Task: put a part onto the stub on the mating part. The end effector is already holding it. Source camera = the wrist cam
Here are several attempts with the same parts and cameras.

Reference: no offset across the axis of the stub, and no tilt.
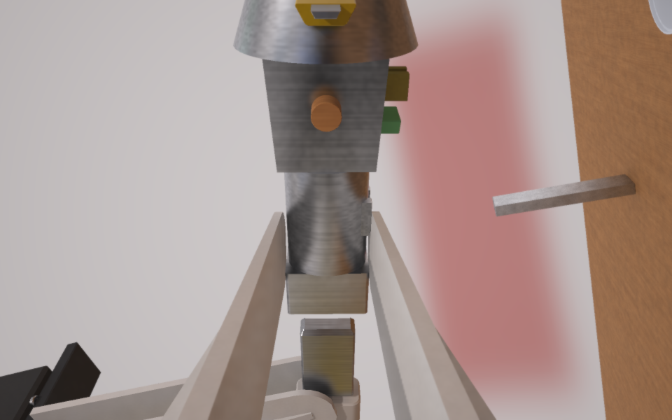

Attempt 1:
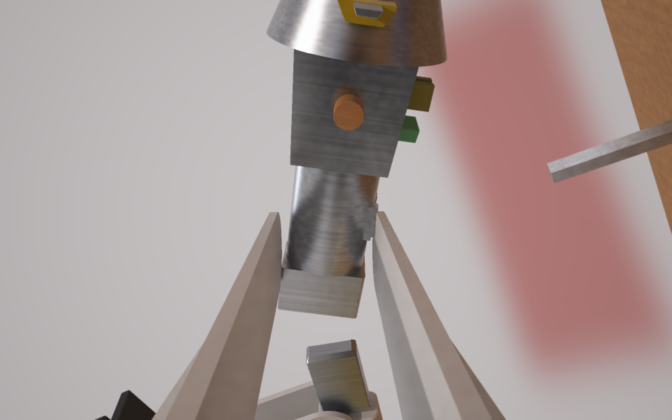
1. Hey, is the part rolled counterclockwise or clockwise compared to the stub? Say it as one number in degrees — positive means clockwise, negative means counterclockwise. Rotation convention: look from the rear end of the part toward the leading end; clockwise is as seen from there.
3
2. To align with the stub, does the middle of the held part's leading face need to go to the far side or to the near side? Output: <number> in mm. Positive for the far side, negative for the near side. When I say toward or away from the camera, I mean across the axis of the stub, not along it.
5
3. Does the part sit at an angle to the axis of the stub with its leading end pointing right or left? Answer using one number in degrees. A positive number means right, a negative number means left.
-19
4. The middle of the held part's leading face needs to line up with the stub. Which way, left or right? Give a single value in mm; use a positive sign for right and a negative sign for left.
-1

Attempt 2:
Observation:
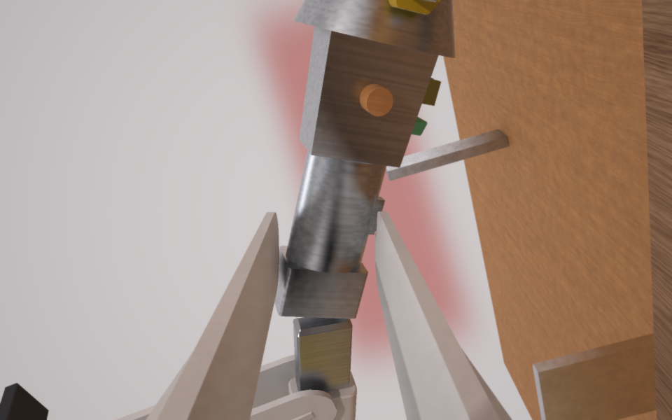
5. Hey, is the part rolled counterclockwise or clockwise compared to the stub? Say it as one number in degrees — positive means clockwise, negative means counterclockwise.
0
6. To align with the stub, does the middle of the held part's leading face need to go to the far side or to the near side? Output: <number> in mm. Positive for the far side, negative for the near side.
0
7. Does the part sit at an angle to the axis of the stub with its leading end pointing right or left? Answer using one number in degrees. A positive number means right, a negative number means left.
-12
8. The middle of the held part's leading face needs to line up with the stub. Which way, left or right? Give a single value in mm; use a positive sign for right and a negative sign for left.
3

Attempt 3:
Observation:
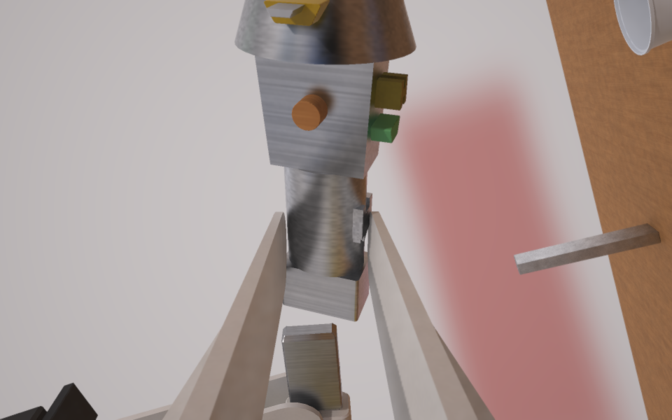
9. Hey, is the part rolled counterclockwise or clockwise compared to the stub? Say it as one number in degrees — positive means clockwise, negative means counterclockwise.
19
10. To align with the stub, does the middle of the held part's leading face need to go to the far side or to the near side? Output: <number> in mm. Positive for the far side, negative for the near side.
1
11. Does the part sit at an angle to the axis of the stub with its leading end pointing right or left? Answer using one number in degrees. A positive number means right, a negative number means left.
-3
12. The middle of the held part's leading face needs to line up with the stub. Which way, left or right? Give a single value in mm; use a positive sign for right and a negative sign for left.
-7

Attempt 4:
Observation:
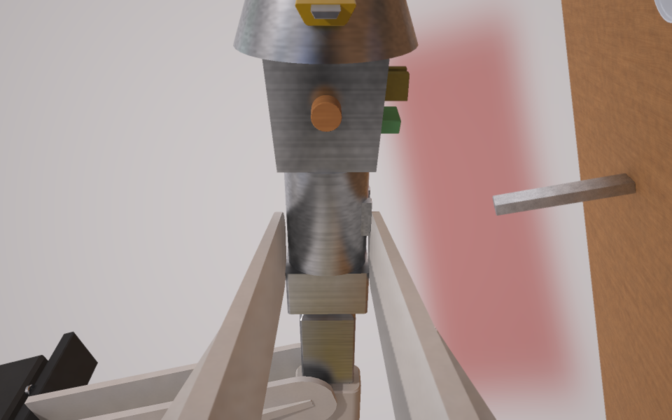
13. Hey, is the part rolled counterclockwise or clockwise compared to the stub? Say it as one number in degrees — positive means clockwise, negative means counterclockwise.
0
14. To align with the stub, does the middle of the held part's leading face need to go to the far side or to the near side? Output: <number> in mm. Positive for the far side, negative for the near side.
0
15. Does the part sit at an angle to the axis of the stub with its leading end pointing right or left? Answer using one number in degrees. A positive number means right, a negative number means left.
0
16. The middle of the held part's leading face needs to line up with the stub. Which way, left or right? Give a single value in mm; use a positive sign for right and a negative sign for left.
0

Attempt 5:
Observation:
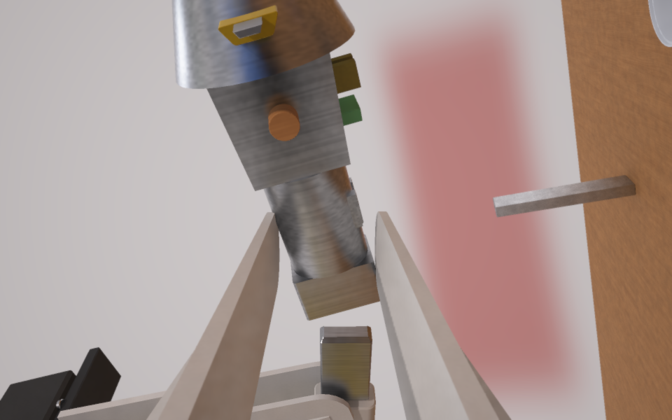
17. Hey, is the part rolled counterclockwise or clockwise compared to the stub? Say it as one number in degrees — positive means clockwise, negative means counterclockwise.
-7
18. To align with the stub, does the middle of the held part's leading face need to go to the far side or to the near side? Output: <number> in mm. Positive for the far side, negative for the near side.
4
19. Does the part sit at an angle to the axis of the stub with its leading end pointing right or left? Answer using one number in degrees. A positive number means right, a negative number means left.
14
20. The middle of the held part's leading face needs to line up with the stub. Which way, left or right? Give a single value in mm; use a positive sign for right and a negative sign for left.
1

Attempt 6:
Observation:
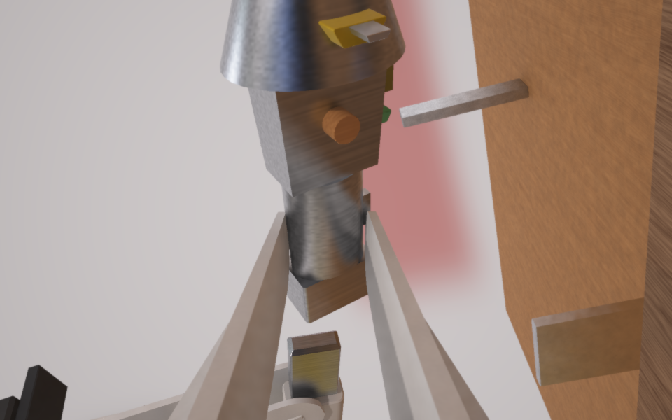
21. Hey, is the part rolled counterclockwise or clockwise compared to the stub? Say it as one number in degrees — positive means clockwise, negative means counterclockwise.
-20
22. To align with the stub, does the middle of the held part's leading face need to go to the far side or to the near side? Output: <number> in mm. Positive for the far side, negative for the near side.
-3
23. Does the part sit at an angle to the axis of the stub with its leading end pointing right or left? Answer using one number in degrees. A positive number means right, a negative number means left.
4
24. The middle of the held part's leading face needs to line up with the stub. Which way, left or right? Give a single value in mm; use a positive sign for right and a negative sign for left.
-5

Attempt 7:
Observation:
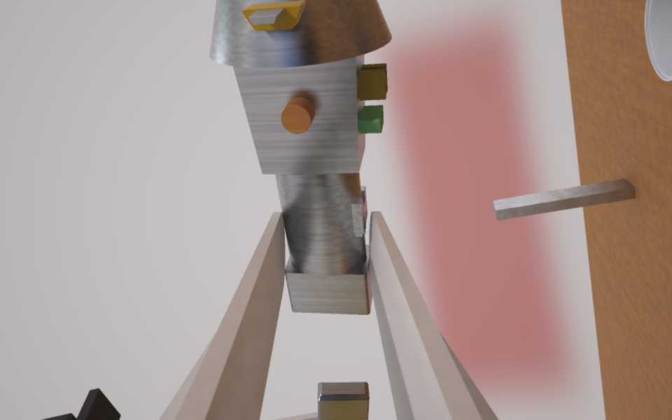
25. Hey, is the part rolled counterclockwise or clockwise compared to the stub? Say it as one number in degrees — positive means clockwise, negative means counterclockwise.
10
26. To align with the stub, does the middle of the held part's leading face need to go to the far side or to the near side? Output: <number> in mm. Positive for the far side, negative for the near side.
-4
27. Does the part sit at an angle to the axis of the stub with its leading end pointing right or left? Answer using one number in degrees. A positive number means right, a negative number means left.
6
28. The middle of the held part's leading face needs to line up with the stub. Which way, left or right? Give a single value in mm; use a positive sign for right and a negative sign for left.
4
